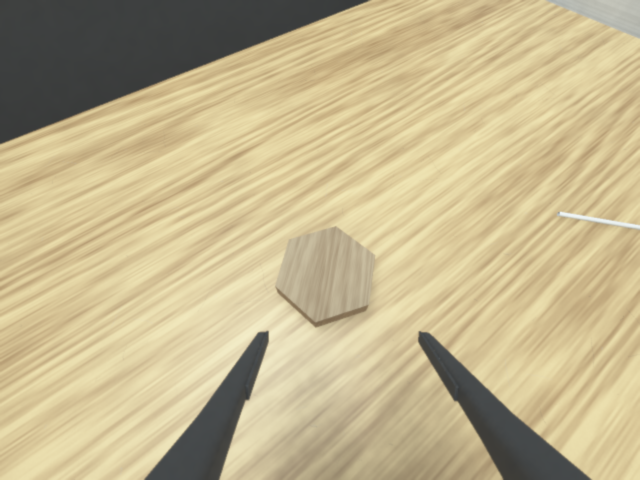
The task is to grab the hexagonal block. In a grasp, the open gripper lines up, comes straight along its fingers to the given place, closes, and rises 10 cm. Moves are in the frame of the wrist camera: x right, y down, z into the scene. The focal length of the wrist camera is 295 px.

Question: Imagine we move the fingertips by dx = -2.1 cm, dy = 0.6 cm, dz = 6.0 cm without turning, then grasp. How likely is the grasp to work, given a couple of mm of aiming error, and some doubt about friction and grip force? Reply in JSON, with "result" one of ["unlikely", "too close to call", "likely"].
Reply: {"result": "unlikely"}

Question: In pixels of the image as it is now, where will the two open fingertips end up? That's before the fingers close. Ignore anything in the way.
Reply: [252, 315] and [355, 316]

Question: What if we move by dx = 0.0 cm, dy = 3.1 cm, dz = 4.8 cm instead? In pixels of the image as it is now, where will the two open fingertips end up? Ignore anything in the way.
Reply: [282, 360] and [392, 361]

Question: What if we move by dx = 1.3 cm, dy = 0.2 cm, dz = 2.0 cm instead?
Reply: [300, 327] and [430, 328]
